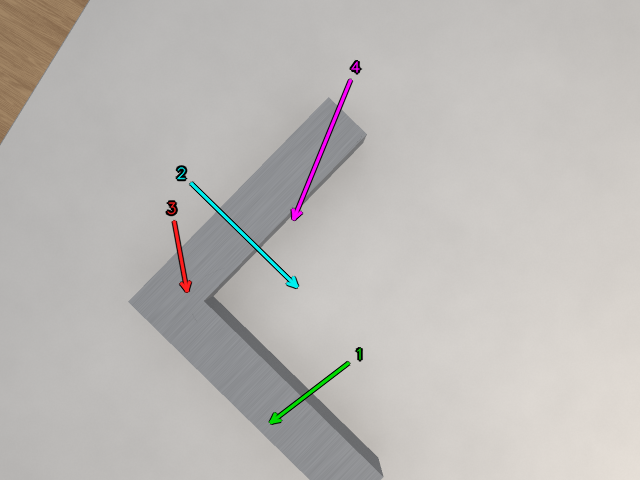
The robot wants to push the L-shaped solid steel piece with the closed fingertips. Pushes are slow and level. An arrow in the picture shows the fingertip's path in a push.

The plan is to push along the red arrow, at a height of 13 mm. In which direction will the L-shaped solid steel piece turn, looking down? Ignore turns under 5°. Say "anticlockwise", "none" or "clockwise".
anticlockwise
